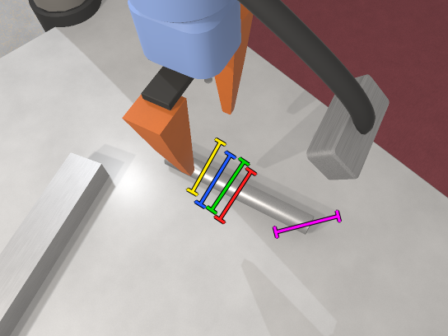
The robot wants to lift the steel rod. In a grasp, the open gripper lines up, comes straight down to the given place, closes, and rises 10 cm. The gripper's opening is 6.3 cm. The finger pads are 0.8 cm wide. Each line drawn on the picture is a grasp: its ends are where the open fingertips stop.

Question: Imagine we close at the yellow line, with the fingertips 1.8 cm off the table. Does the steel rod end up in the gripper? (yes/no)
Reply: no
